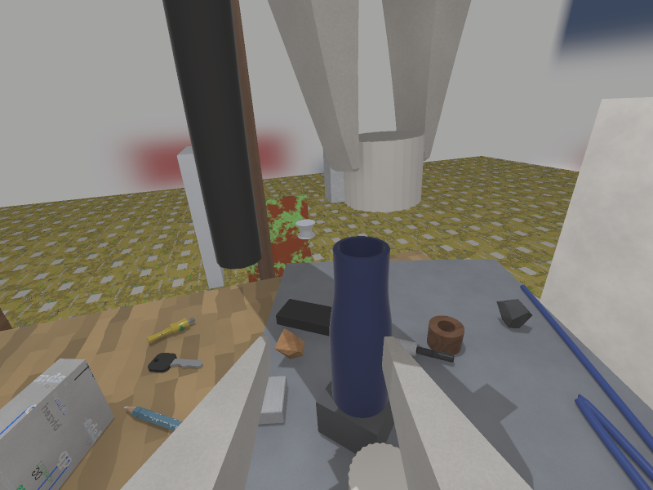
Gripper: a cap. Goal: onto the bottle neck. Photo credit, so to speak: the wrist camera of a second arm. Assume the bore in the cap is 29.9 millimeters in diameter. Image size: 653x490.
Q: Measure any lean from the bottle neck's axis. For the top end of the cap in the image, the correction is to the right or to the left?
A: right
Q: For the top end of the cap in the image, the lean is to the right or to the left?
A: left
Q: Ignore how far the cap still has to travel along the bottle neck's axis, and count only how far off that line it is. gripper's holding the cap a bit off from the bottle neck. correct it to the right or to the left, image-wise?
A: to the left
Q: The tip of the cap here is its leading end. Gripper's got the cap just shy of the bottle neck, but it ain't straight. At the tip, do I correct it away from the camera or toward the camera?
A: Toward
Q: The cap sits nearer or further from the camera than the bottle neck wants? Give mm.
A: Further, 4 mm.
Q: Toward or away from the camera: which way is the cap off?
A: Away from the camera
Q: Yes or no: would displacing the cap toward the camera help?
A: Yes
